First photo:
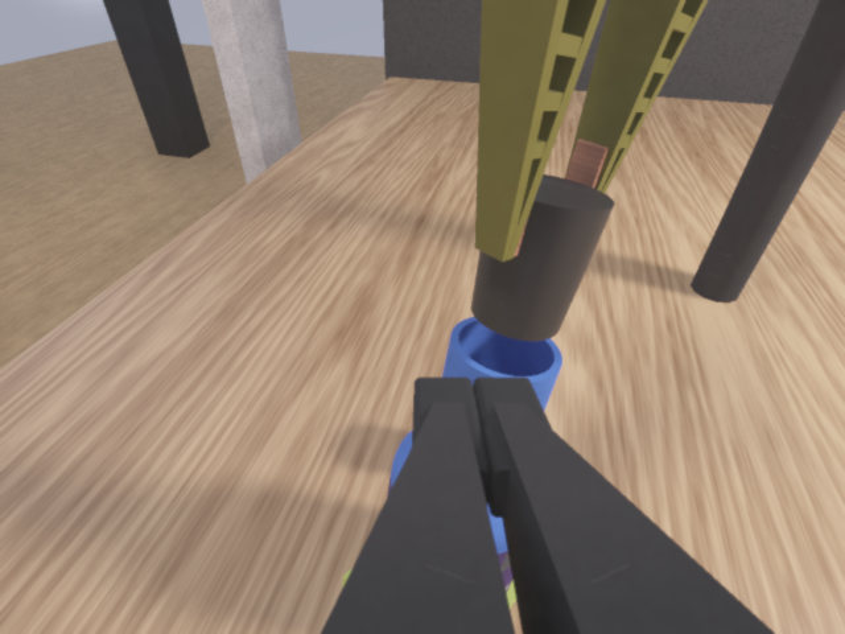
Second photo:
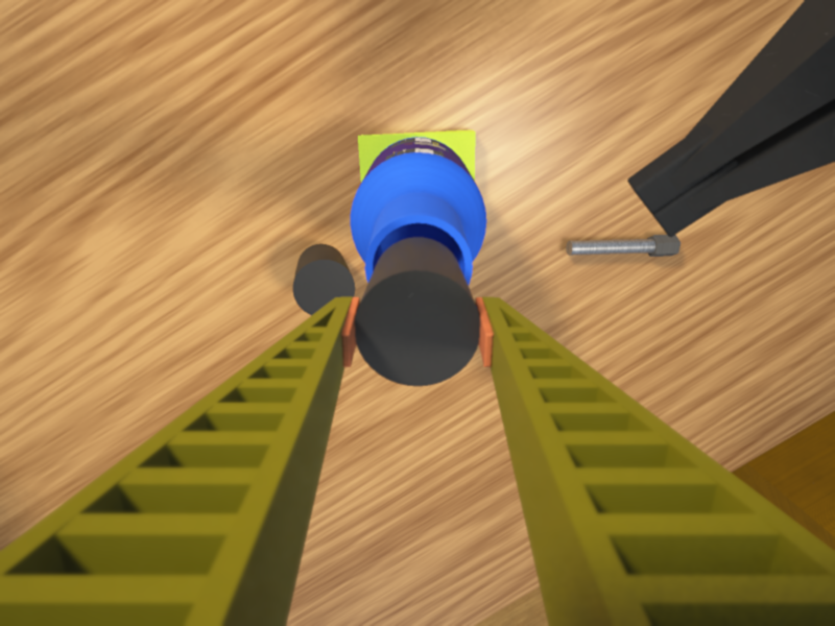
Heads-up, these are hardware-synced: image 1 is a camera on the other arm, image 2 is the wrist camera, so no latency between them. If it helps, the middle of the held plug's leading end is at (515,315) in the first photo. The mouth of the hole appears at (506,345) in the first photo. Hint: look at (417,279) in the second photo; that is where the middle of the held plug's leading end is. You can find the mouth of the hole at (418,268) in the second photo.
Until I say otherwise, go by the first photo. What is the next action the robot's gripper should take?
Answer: It's lined up and straight, so guide it straight in.
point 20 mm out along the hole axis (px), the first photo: (521,291)
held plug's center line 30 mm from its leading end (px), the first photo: (542,224)
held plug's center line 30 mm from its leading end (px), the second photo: (417,315)
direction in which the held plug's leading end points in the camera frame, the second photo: [0.00, -0.38, 0.92]
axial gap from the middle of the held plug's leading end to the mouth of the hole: 11.5 mm
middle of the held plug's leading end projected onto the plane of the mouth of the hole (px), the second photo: (417,268)
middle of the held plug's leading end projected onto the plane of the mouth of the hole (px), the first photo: (506,344)
